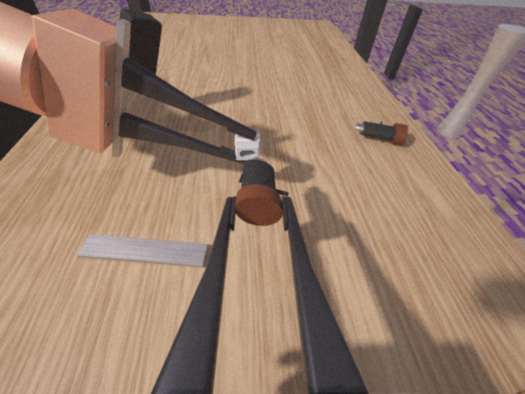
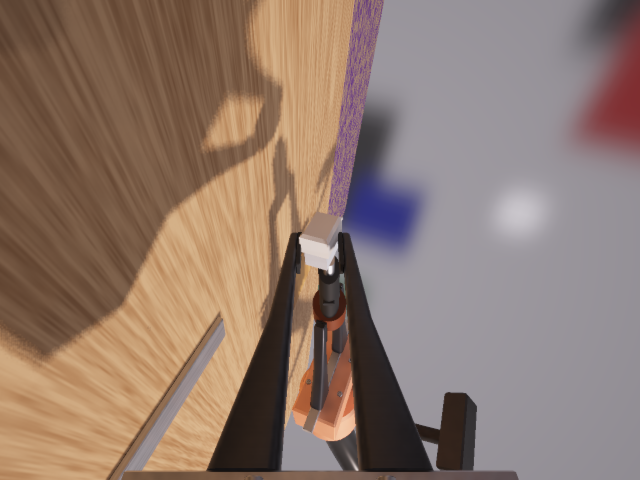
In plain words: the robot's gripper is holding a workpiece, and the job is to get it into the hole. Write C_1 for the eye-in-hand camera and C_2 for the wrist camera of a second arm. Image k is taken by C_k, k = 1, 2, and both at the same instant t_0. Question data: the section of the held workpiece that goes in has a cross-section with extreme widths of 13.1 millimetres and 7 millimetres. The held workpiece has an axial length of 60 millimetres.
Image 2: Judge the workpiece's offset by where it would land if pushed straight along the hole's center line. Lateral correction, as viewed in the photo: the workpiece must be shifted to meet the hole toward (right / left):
Left
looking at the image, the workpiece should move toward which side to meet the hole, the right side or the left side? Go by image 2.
the left side
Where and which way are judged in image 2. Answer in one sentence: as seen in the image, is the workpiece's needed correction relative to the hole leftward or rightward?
Its needed correction is leftward.
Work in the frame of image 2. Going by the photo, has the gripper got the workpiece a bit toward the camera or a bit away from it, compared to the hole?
A bit away from the camera, 8.9 mm.
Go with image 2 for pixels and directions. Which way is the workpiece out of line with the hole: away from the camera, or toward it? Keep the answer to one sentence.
It is out of line away from the camera.
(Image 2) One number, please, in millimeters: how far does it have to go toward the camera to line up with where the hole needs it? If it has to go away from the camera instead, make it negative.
+8.9 mm
